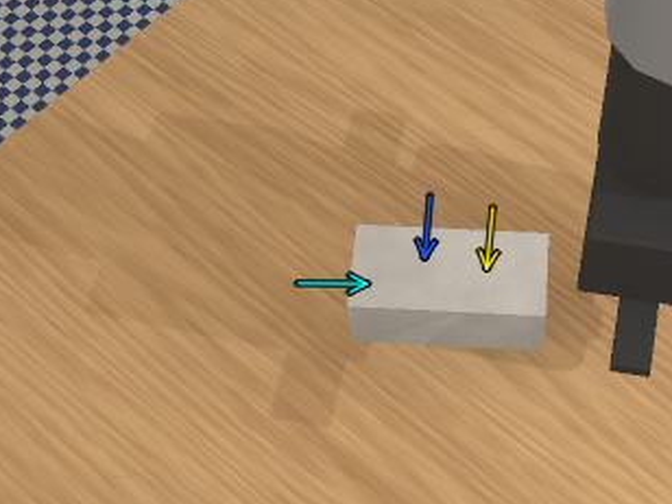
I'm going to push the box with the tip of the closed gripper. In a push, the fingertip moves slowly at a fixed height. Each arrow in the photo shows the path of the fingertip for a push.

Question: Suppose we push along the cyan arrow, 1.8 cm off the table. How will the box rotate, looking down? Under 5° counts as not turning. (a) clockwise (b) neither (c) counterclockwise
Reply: b
